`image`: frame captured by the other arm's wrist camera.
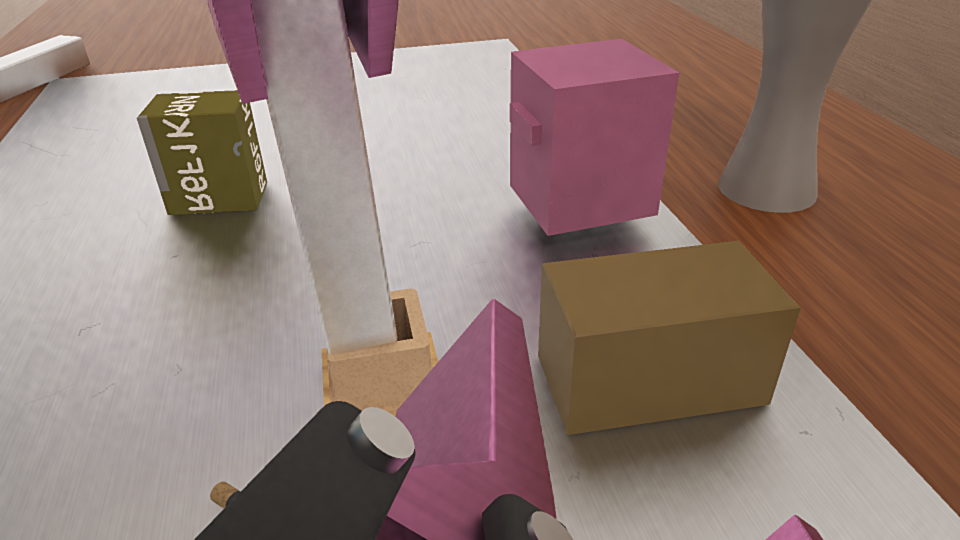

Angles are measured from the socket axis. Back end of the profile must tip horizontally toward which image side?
Right
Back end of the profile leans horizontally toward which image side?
Left
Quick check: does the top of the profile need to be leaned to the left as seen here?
No.
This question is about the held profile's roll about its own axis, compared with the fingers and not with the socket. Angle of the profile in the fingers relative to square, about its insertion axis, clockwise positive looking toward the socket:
+11°
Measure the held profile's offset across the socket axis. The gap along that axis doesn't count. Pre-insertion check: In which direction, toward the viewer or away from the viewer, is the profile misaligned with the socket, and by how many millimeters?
Toward the viewer, 1.5 mm
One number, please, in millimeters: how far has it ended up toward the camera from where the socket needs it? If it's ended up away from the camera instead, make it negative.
+1.5 mm
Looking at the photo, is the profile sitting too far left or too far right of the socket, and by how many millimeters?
Too far left, 4.5 mm
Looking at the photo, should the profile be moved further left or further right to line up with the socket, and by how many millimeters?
Further right, 4.5 mm
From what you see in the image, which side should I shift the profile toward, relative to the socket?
The right
